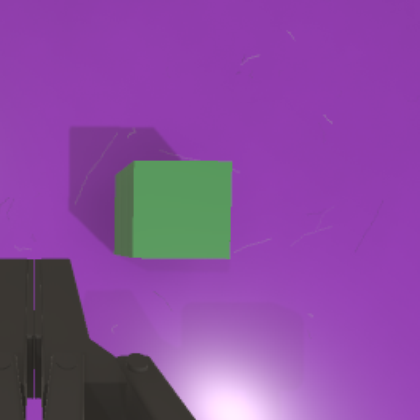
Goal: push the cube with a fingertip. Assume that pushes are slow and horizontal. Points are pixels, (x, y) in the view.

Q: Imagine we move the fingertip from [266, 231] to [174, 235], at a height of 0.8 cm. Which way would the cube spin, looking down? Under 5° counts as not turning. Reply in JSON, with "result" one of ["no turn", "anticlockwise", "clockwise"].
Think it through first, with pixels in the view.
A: In the view, it goes mostly left.
The center of mass is at [166, 212]. Projected to the push's height, it's at [158, 214].
The push's line passes below the center of mass.
Pushing left, below the center of mass, turns it clockwise.
Answer: {"result": "clockwise"}
